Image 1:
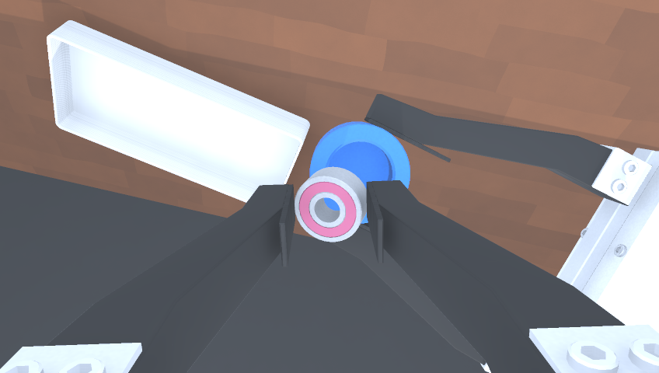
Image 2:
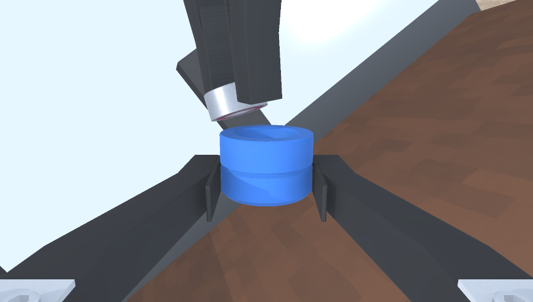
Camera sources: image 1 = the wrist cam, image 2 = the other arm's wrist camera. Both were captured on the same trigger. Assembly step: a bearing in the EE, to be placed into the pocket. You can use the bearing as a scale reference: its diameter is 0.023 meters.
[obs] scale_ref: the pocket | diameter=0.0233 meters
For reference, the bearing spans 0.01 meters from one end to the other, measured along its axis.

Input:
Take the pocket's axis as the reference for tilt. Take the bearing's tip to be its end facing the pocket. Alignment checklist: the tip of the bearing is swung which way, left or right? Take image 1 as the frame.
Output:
right
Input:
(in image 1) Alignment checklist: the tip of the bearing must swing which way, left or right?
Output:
left
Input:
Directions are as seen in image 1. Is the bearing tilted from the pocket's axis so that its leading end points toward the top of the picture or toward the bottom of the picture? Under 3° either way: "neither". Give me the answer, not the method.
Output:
Up
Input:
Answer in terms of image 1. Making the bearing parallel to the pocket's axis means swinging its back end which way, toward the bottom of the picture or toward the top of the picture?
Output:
Up
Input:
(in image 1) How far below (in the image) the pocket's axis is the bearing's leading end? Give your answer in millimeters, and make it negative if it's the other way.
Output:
7.4
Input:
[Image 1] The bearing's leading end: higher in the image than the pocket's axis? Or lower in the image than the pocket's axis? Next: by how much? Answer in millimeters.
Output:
7.4 mm lower
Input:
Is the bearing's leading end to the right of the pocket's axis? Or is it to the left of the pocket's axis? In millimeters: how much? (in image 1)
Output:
8.7 mm left
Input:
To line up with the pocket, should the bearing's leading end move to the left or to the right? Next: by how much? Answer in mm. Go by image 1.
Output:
8.7 mm right
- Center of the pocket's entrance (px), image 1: [360, 174]
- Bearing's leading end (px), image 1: [335, 198]
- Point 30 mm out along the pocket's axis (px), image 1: [367, 189]
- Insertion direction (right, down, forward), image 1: [-0.01, -0.17, 0.99]
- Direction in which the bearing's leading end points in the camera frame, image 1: [0.29, -0.33, 0.90]
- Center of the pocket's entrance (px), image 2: [266, 132]
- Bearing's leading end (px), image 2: [239, 113]
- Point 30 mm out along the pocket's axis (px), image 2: [266, 51]
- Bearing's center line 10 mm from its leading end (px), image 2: [232, 88]
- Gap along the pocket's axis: 6.8 mm
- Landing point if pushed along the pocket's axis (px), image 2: [240, 130]
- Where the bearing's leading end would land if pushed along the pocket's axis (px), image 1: [335, 195]
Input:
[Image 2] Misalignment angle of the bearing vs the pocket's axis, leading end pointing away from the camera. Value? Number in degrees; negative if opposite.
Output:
-12
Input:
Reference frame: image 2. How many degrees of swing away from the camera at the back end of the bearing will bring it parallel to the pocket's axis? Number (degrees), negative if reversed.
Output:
-12
